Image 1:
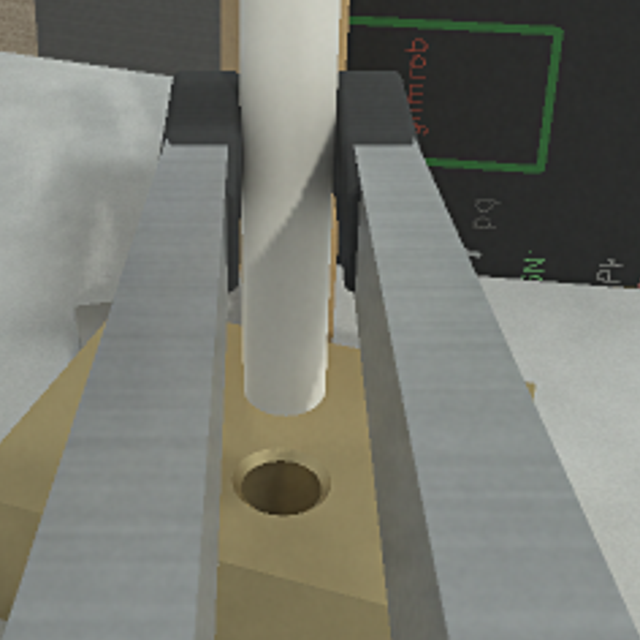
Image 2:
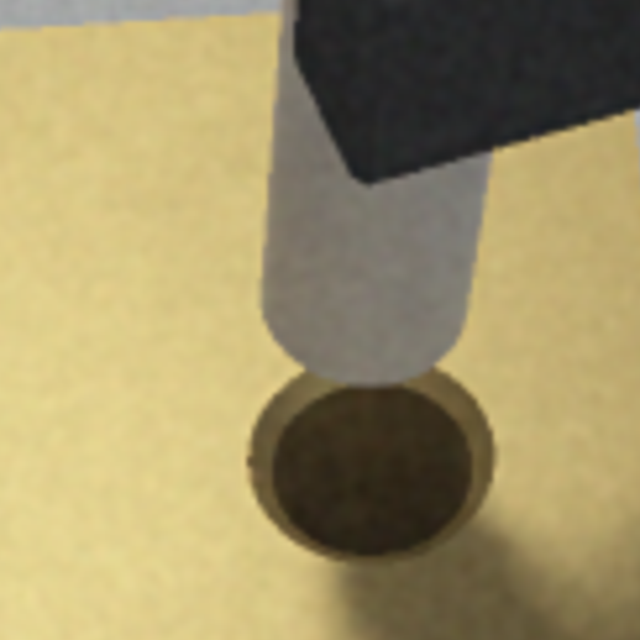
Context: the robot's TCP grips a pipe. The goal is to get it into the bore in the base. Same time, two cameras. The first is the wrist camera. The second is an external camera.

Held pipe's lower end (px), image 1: (284, 387)
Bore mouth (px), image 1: (281, 480)
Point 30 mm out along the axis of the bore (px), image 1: (286, 301)
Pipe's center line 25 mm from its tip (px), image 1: (286, 236)
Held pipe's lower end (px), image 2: (364, 299)
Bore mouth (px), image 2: (371, 456)
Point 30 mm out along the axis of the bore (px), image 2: (351, 153)
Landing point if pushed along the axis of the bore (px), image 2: (374, 455)
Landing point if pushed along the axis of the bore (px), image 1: (281, 481)
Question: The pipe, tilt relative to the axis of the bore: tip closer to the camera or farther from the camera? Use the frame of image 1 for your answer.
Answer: Farther
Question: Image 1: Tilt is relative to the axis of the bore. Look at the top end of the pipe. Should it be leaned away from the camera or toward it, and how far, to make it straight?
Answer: Away from the camera, 6 degrees
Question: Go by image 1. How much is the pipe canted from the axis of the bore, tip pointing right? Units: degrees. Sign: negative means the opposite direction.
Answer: 1
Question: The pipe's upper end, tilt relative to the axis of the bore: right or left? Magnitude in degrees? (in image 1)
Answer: 1 degree left
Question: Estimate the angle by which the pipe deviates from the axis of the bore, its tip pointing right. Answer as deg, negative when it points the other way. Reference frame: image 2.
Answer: -6
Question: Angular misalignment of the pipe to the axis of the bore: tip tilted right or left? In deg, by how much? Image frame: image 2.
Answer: 6 degrees left
